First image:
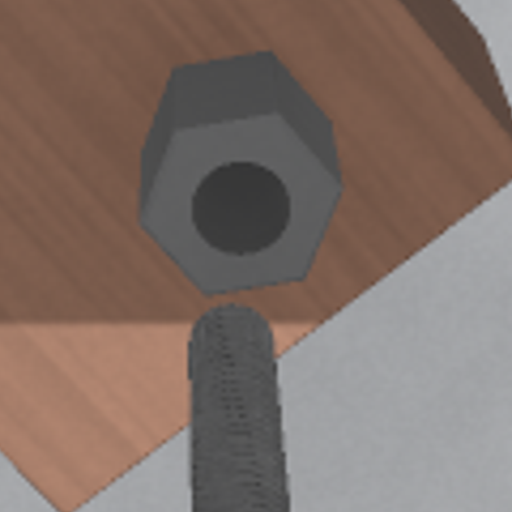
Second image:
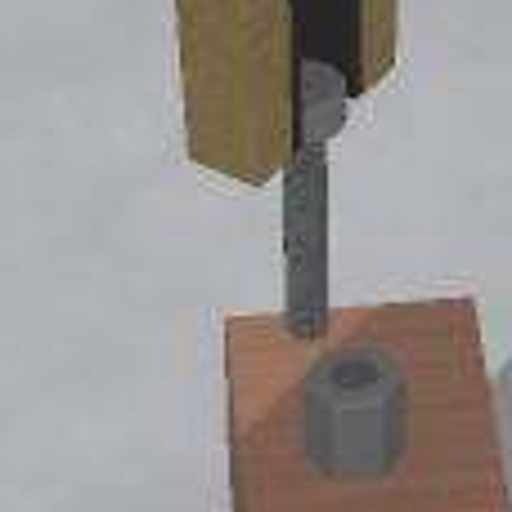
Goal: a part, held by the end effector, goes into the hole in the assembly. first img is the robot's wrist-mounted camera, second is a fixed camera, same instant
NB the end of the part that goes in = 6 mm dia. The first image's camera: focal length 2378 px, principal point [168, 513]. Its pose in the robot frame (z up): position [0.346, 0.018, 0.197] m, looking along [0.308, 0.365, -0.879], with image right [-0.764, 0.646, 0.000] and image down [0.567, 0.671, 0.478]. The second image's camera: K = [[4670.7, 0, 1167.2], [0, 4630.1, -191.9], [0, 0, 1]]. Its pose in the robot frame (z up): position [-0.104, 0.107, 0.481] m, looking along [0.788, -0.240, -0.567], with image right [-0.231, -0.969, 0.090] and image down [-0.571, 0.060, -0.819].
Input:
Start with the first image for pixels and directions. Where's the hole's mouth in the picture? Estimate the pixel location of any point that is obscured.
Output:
[240, 208]
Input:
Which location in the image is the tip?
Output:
[231, 341]
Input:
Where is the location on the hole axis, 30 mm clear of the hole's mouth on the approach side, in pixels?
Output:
[255, 402]
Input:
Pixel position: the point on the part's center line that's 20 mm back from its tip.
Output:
[238, 478]
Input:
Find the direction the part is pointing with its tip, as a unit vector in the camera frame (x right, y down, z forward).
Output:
[0.00, -0.48, 0.88]
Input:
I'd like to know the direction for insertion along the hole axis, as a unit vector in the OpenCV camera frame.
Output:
[0.00, -0.48, 0.88]
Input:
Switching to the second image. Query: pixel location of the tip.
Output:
[307, 329]
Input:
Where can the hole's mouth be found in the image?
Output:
[354, 374]
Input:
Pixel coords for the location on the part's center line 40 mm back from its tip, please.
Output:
[303, 102]
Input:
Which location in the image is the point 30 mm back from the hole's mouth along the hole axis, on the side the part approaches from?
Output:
[352, 206]
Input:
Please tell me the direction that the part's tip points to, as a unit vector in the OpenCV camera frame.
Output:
[-0.09, 0.82, 0.57]
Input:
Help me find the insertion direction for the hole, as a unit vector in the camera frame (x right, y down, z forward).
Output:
[-0.09, 0.82, 0.57]
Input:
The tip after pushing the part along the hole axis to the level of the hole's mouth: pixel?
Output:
[308, 350]
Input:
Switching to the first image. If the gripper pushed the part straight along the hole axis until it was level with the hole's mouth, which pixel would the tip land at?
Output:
[229, 317]
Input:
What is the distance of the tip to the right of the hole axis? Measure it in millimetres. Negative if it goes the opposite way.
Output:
-1
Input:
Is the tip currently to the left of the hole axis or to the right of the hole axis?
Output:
left
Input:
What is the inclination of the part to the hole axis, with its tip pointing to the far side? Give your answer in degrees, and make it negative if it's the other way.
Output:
0
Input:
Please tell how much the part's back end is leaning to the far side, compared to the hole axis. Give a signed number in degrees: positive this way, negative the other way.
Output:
0
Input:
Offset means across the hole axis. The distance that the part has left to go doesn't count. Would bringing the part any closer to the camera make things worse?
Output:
No
